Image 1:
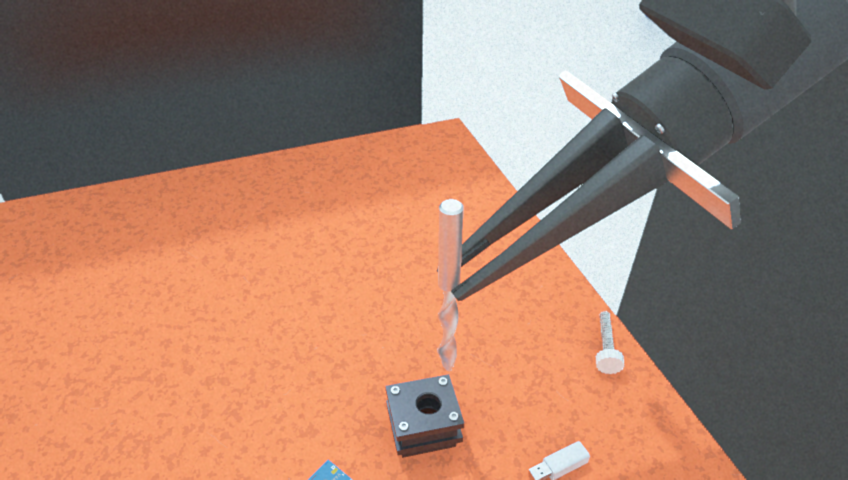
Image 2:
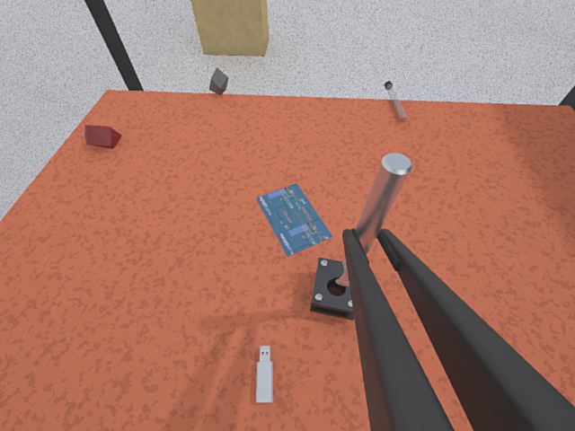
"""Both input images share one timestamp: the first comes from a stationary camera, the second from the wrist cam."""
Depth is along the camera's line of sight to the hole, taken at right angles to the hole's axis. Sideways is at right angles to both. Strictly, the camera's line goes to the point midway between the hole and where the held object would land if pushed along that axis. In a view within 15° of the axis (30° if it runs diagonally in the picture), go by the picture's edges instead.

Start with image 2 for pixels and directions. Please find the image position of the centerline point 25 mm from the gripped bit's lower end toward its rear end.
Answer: x=350, y=267
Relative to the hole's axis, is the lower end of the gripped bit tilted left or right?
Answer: left
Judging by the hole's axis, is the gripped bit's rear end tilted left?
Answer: no
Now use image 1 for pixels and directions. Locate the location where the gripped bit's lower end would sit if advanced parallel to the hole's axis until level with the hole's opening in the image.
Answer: x=444, y=397
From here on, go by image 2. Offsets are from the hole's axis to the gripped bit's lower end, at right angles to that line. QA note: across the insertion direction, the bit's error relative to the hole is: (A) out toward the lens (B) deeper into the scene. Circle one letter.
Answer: A
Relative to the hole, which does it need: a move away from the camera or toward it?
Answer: away
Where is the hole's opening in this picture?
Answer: x=336, y=286
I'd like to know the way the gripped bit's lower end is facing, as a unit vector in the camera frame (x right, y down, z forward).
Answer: [-0.02, 0.59, 0.81]
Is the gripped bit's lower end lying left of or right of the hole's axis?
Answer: right
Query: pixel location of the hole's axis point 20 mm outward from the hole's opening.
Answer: x=340, y=276
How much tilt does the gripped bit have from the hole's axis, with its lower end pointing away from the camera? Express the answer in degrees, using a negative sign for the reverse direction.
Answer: -0.8
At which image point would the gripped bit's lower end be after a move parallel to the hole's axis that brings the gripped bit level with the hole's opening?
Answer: x=337, y=299
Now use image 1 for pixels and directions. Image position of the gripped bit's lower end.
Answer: x=446, y=363
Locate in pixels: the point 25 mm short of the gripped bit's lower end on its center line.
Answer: x=447, y=335
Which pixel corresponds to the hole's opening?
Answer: x=428, y=403
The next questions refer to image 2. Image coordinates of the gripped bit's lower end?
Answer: x=343, y=282
